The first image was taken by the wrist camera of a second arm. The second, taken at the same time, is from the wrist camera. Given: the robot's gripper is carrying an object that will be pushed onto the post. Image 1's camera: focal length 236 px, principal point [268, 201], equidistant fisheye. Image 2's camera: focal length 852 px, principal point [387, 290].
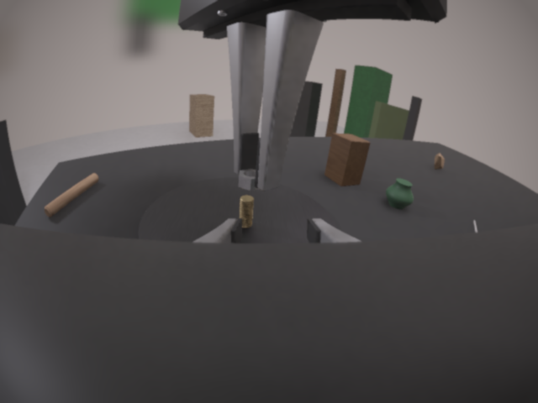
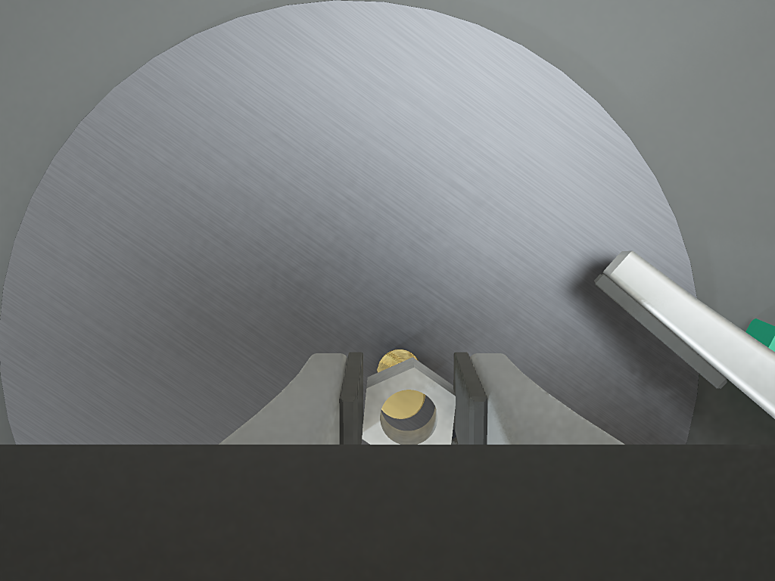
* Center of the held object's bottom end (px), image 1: [250, 185]
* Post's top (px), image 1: [247, 198]
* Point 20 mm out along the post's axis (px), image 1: [249, 165]
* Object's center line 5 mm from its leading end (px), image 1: [250, 176]
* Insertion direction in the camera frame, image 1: [-0.10, 0.88, 0.47]
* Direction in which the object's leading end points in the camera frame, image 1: [-0.10, 0.88, 0.47]
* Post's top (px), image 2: [400, 396]
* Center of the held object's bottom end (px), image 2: [407, 404]
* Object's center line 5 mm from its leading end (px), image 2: [408, 414]
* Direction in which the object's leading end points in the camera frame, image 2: [0.00, -0.14, 0.99]
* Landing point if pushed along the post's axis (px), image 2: [406, 390]
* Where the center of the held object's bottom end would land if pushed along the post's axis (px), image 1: [249, 198]
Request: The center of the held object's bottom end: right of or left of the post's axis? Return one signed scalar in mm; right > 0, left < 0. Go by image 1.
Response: +1.3
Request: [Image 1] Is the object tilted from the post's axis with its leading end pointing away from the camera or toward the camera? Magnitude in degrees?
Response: 0°
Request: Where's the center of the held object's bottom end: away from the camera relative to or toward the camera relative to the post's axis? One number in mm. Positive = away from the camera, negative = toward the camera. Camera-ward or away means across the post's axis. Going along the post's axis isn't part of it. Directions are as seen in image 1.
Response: -0.1
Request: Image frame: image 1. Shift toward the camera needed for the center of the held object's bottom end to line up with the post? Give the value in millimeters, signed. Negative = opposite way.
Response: -0.1
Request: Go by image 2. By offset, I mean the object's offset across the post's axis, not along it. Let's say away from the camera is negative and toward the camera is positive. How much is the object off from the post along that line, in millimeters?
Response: +0.9 mm
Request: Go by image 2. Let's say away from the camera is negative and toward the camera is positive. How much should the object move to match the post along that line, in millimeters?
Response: -0.9 mm
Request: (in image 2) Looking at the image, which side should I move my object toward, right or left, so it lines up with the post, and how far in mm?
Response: Left, 1.0 mm
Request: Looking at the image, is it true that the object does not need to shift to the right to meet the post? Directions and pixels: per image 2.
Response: Yes
